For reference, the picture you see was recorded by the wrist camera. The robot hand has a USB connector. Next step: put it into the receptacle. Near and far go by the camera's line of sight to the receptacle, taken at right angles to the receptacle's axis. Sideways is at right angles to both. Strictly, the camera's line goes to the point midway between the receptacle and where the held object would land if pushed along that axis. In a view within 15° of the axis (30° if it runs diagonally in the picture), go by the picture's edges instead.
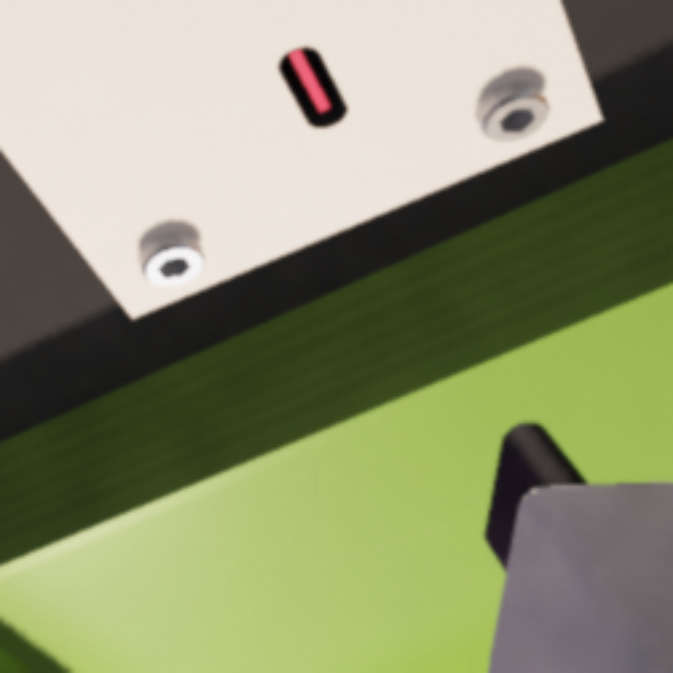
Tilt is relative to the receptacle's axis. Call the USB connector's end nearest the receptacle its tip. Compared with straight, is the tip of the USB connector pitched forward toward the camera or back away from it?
The tip is pitched back away from the camera.

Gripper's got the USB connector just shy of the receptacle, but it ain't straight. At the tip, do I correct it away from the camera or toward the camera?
Toward

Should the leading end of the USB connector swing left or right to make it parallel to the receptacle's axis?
right

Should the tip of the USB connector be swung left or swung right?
It should be swung right.

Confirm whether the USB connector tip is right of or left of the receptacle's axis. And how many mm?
0.2 mm right

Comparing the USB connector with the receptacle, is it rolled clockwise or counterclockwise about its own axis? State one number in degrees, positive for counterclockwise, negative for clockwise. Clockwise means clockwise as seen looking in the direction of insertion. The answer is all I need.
-31

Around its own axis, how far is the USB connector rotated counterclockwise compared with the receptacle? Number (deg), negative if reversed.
-31
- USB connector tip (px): (513, 484)
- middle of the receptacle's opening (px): (313, 88)
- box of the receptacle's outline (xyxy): [278, 46, 347, 128]
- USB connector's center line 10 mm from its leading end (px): (616, 627)
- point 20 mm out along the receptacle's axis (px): (426, 318)

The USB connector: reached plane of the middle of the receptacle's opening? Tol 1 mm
no
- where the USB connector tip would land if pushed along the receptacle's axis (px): (316, 86)
